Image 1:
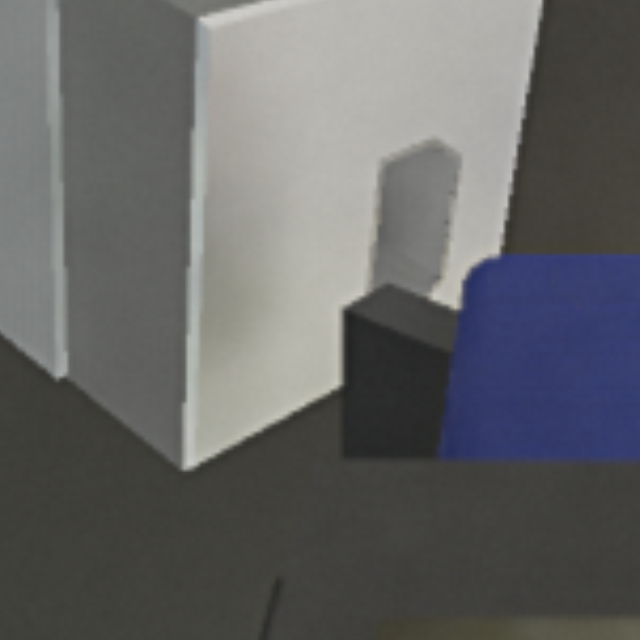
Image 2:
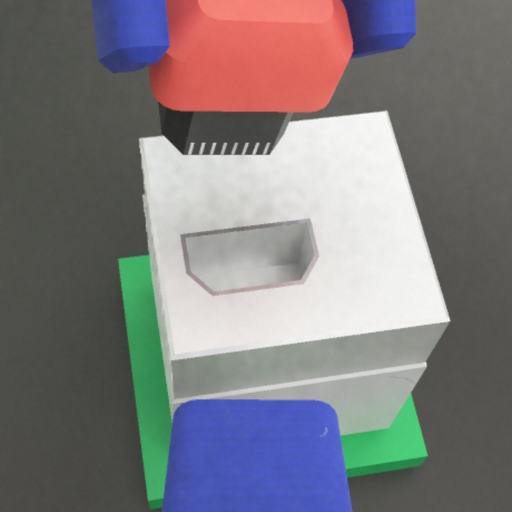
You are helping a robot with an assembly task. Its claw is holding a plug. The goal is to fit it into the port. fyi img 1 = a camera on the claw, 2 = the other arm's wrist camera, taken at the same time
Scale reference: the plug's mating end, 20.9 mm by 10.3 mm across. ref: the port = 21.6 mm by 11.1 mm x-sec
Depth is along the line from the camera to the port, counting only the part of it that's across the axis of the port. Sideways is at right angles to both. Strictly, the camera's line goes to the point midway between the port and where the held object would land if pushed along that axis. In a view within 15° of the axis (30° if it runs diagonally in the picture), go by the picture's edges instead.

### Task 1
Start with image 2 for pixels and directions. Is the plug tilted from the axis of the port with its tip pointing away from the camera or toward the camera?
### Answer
away
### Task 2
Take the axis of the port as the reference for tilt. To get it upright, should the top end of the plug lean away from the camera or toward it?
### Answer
away
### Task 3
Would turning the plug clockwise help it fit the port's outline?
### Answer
No.
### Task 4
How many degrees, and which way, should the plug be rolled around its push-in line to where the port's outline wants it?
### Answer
2° counterclockwise.
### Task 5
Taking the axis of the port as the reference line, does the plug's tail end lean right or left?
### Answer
right
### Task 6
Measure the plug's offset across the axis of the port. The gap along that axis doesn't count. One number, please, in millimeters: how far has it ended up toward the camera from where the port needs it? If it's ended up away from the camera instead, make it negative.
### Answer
-17 mm
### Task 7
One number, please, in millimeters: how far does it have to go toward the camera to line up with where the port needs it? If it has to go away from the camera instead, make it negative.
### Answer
+17 mm
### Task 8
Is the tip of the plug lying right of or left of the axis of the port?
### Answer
left
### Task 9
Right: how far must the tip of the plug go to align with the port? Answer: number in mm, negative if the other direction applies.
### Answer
6
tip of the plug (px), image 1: (377, 386)
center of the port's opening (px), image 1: (412, 237)
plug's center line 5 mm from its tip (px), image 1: (420, 404)
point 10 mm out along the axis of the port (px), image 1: (483, 281)
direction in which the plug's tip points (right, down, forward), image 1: [-0.84, -0.29, 0.46]
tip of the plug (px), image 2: (222, 129)
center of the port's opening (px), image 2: (252, 257)
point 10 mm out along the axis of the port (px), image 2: (255, 227)
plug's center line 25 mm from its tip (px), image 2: (254, 28)
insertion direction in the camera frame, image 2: [-0.05, 0.43, 0.90]
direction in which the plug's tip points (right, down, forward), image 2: [-0.20, 0.37, 0.90]
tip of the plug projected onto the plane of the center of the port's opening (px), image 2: (221, 174)
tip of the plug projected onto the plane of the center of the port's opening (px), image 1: (281, 319)
